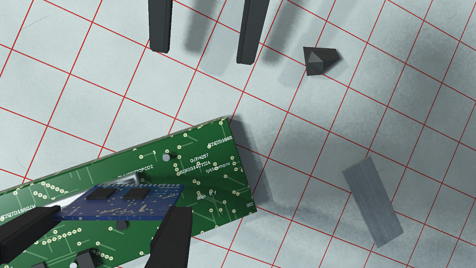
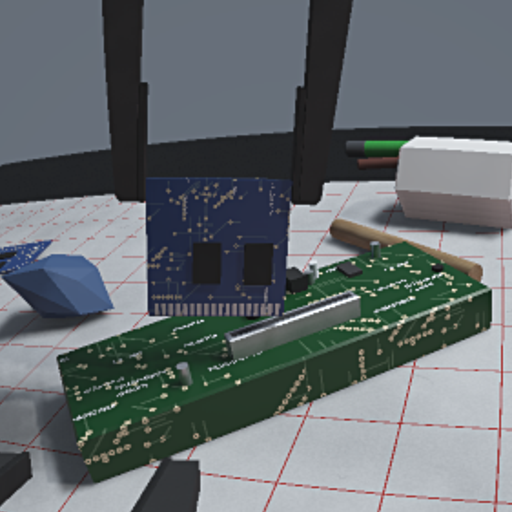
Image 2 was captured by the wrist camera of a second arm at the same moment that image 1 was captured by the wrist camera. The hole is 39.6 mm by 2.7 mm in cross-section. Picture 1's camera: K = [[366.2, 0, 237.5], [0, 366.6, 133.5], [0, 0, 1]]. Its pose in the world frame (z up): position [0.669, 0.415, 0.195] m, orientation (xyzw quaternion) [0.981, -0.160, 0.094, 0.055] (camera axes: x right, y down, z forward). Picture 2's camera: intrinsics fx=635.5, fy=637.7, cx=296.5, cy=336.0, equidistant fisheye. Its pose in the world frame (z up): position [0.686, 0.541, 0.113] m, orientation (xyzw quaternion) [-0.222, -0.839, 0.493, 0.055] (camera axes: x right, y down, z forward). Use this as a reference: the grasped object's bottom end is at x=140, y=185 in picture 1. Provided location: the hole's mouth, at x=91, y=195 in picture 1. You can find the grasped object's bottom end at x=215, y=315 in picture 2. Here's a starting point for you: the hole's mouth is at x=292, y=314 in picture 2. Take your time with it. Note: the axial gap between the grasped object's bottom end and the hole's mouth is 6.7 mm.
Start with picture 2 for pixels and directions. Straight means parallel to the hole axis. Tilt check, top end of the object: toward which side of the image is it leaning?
Right
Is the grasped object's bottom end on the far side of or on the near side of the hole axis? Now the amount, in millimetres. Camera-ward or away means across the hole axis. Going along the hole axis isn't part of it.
near side, 4.7 mm
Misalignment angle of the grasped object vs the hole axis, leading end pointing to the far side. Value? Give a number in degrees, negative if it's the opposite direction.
-4
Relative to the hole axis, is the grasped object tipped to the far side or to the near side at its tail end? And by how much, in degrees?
far side, 4°
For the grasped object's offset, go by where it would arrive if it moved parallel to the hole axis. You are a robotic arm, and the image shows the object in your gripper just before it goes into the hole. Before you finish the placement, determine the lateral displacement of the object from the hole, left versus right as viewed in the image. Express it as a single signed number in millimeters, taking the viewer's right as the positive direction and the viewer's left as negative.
-22.0 mm
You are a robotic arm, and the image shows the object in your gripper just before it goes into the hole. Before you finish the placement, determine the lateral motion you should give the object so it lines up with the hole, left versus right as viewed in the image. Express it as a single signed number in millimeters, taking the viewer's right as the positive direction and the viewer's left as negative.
+22.0 mm
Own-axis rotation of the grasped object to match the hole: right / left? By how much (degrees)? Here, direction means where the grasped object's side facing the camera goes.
right, 18°
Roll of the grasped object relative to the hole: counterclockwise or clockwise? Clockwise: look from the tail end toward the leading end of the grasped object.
clockwise
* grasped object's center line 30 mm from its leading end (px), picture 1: x=118, y=208
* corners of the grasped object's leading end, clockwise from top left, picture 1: x=97, y=183, x=184, y=183, x=184, y=187, x=97, y=187
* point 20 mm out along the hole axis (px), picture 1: x=81, y=207
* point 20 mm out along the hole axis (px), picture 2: x=283, y=252
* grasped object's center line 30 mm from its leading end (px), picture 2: x=218, y=212
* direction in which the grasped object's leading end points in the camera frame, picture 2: [-0.07, 0.90, 0.43]
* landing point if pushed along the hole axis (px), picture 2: x=220, y=335
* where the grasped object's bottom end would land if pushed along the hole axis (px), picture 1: x=141, y=182
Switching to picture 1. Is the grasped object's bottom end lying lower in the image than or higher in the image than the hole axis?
higher
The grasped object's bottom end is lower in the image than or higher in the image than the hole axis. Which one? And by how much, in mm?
higher, 5.0 mm
